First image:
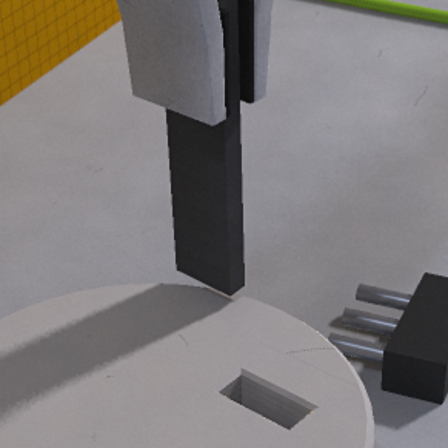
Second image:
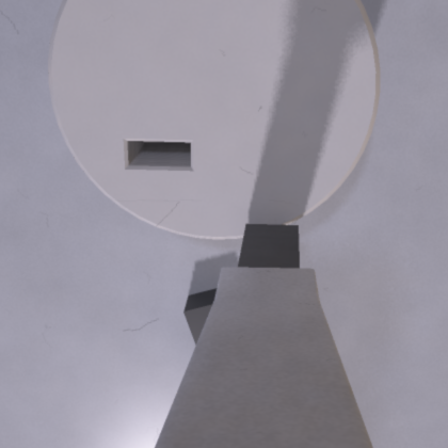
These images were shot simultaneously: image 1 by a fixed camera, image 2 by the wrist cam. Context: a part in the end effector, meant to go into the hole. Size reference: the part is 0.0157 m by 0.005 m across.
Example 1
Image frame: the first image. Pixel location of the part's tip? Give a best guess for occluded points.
(210, 280)
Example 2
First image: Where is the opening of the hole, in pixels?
(264, 398)
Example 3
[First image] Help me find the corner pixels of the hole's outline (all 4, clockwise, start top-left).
(217, 389), (241, 371), (312, 407), (289, 426)
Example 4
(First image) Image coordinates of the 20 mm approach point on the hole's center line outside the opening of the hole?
(264, 317)
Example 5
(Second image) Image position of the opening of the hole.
(158, 154)
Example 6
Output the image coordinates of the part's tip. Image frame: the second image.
(272, 231)
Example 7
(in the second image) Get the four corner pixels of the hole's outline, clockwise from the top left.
(126, 141), (190, 143), (190, 168), (127, 166)
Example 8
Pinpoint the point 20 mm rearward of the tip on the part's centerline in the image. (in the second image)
(270, 257)
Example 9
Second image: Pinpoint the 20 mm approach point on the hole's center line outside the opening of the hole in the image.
(145, 176)
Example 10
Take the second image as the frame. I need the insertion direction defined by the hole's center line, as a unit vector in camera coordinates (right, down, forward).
[-0.01, -0.34, 0.94]
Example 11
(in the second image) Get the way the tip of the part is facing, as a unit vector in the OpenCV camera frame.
[0.00, -0.30, 0.95]
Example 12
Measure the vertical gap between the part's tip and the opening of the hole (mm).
1.8 mm
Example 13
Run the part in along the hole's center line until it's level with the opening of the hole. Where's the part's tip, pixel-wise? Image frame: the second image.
(272, 228)
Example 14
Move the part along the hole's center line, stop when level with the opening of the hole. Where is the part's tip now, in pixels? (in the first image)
(210, 287)
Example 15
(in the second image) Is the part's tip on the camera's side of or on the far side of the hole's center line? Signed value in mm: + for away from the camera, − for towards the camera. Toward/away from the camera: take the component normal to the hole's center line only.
13.2
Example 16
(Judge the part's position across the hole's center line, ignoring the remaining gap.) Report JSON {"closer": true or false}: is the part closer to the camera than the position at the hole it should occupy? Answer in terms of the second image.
{"closer": false}
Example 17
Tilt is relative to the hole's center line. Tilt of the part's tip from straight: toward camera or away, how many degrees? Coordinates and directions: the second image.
Away, 1.7°
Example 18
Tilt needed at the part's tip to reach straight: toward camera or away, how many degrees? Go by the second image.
Toward, 1.7°
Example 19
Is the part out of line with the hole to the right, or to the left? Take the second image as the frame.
right
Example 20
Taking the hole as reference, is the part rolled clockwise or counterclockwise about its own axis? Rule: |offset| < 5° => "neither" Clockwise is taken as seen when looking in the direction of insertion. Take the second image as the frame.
neither
